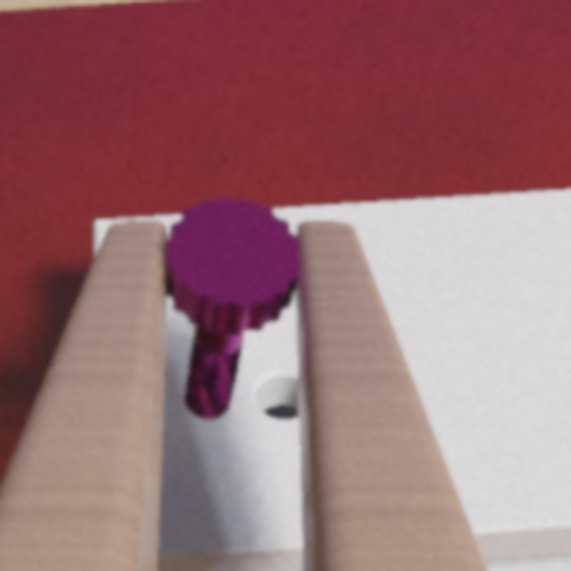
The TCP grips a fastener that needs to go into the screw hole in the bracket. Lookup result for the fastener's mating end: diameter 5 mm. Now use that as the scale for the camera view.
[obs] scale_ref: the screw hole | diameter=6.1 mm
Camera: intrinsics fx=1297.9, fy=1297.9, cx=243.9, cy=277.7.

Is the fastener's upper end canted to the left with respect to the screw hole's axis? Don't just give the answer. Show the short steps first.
Leading end at [207, 400]
20 mm back along its center line: [228, 279]
If it were straight, that would be at [203, 263]
The difference has a component of 26.0 px to the right
At about 11.27 px/mm, that's 26.0 / 11.27 = 2.3 mm
Its upper end leans asin(2.3 / 20) = 7° that way, so its leading end points to the left
Answer: No
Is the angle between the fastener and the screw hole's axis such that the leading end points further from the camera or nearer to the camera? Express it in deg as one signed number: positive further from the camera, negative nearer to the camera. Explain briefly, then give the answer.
If it were straight, the fastener would be seen about 37° from end-on
It's seen about 33° from end-on
Its upper end leans 37 - 33 = 4° nearer to the camera, so its leading end points further from the camera
Answer: 4
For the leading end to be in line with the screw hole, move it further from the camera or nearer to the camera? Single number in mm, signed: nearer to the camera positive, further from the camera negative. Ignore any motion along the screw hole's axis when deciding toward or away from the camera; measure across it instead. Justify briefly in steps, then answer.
Leading end at [207, 400], screw hole at [283, 395]
Gap along the axis ≈ 8.0 mm
Pushed straight in, it lands at [209, 446]
Its miss has a component of 52.1 px nearer to the camera
Scale that way ≈ 7.58 px/mm
Offset = 52.1 / 7.58 = 6.9 mm
Answer: -6.9
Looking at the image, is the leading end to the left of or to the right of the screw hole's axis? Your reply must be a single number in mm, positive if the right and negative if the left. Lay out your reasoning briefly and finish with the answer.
Leading end at [207, 400], screw hole at [283, 395]
Gap along the axis ≈ 8.0 mm
Pushed straight in, it lands at [209, 446]
Its miss has a component of 73.8 px to the left
Scale that way ≈ 9.36 px/mm
Offset = 73.8 / 9.36 = 7.9 mm
Answer: -7.9
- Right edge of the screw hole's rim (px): [311, 395]
